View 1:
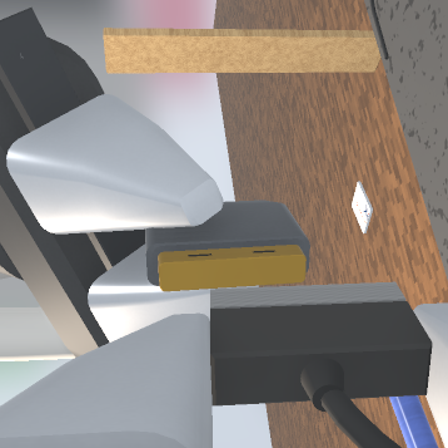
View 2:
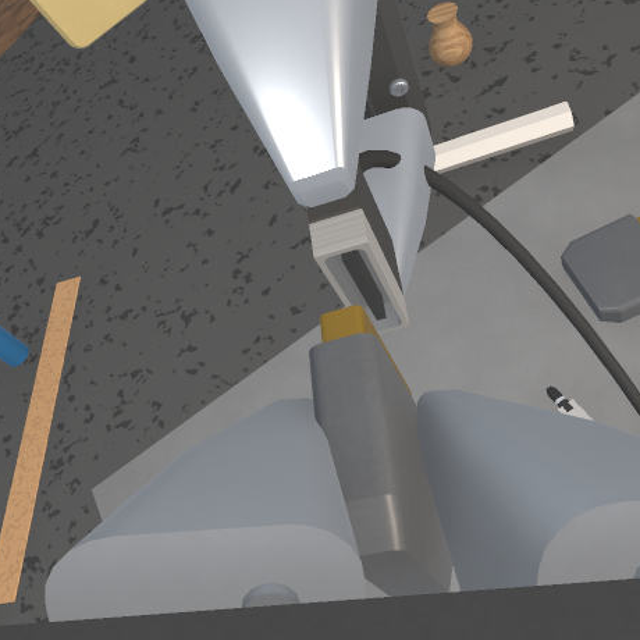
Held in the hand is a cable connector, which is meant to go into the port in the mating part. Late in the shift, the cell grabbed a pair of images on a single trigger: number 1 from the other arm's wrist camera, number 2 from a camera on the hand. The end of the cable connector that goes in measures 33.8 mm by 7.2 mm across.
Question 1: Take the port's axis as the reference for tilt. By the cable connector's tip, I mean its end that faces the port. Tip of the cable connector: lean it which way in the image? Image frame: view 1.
Left
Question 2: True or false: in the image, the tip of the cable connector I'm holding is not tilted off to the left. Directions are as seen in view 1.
True
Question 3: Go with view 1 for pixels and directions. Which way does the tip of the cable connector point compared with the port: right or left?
Right
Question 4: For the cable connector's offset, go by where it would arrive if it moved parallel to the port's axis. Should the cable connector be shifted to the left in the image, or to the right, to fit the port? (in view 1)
It should be shifted to the right.
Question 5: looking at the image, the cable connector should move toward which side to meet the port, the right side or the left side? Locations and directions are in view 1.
the right side
